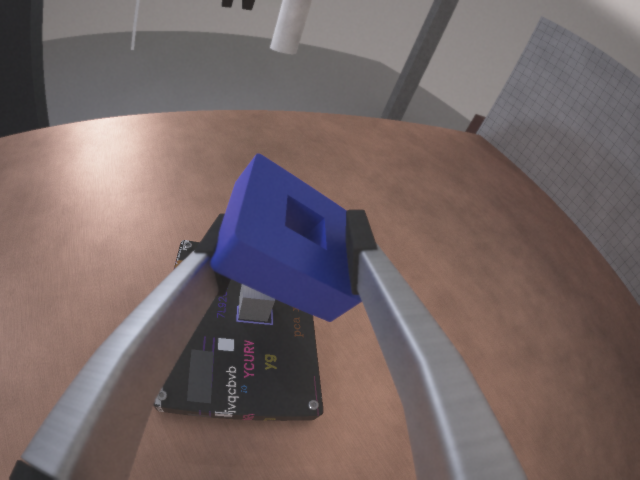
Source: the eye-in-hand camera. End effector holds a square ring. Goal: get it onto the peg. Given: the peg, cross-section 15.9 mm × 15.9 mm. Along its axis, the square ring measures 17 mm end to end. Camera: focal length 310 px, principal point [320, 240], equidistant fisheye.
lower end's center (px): [280, 247]
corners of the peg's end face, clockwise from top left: [244, 271], [274, 275], [275, 300], [242, 297]
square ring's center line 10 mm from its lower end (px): [295, 232]
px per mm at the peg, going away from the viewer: 1.6
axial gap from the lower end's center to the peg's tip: 35.7 mm
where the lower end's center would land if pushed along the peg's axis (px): [264, 295]
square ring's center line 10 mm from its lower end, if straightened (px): [286, 230]
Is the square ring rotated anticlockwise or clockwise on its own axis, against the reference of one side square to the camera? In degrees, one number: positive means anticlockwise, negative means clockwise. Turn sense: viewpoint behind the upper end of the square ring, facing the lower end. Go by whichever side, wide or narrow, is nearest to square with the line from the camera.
27
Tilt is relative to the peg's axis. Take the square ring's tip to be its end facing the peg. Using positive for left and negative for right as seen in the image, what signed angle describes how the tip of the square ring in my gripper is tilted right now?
21°
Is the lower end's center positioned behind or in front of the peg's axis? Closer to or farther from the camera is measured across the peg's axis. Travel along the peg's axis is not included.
in front
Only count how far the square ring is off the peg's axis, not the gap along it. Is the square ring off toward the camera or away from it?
toward
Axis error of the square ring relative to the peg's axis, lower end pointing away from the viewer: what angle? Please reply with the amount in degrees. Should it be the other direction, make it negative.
-5
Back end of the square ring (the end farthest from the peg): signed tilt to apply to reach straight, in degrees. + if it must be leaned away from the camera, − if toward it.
-5°
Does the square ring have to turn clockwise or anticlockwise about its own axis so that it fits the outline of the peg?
anticlockwise
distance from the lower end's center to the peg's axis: 6.0 mm
